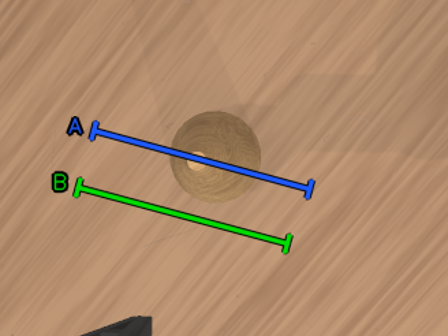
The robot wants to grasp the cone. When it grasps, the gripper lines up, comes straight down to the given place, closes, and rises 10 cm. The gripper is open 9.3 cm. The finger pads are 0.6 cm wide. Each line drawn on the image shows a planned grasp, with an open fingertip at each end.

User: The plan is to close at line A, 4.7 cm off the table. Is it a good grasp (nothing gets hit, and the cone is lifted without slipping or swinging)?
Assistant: Yes.
